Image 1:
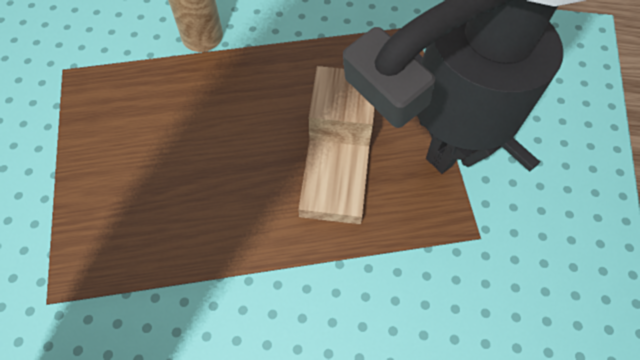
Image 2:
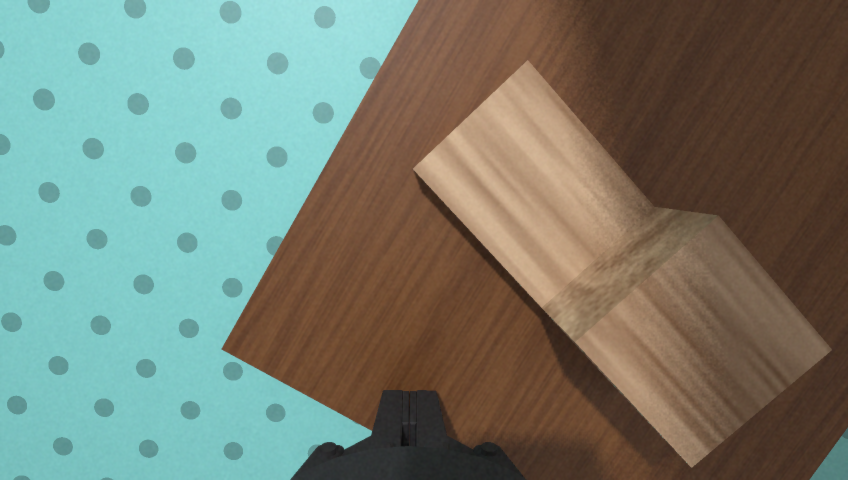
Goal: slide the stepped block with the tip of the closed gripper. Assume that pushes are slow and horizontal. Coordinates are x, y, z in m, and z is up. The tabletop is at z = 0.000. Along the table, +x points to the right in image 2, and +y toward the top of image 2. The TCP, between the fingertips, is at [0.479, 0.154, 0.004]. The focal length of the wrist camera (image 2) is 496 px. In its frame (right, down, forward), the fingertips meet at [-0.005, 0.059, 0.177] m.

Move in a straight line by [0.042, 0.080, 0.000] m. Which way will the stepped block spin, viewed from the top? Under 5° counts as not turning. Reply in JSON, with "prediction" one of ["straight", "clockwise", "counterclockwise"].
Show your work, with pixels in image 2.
The push goes from [409, 406] to [533, 179].
In image 2, it goes mostly up.
The center of mass is at [621, 280]. Projected to the push's height, it's at [602, 271].
The push's line passes left of the center of mass.
Pushing up, left of the center of mass, turns it clockwise.
Answer: {"prediction": "clockwise"}

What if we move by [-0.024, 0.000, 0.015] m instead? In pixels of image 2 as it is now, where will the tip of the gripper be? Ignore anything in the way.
[335, 429]

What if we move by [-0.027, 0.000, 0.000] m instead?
[334, 407]

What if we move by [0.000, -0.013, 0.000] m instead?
[409, 440]
